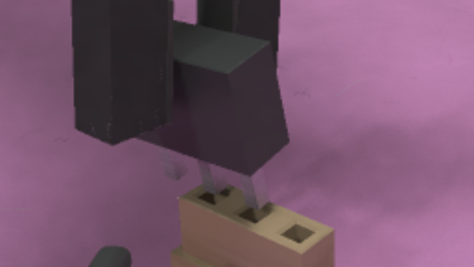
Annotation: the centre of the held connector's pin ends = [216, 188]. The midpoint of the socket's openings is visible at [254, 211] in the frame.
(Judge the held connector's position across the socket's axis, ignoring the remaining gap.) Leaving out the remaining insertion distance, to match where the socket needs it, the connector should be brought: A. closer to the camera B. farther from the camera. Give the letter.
A

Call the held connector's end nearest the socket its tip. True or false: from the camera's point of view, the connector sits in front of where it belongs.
False

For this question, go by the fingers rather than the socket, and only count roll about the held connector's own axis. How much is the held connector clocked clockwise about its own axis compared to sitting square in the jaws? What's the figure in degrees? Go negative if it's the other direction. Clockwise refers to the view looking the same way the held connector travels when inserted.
0

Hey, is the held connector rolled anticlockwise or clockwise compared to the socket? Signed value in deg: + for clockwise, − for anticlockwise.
-2

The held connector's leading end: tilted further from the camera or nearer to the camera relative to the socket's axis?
further

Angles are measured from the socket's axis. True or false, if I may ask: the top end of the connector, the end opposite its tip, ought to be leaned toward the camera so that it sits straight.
False

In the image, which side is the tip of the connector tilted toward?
Right

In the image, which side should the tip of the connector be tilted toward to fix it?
Left
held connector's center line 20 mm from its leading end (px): [197, 113]
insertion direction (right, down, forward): [0.00, 0.91, 0.41]
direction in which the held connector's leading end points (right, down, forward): [0.13, 0.86, 0.50]
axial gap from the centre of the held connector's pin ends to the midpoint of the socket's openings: 1.1 mm
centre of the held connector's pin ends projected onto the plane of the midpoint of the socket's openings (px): [216, 192]
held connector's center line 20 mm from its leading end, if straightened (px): [211, 107]
